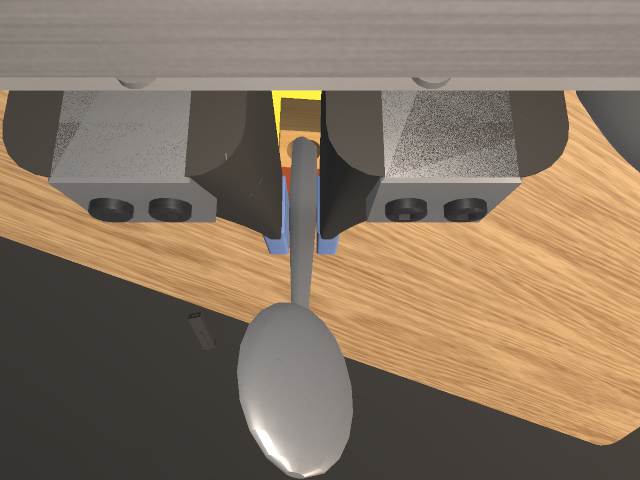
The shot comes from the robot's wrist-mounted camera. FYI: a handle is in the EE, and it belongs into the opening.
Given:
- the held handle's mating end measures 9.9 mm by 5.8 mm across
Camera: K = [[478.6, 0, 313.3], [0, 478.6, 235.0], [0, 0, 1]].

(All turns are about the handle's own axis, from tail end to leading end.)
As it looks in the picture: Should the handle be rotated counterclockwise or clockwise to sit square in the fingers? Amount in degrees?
Counterclockwise, 31 degrees
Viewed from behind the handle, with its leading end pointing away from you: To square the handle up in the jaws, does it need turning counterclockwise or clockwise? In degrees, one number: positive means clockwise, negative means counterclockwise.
-31
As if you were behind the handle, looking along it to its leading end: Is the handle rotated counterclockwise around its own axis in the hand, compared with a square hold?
No
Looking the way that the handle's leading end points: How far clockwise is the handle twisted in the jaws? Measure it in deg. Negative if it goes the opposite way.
31
